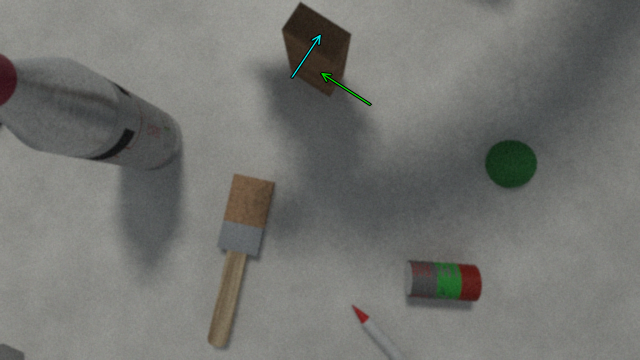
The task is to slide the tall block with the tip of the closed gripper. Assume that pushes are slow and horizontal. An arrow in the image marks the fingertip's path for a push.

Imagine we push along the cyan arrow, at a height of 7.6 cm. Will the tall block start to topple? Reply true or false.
true
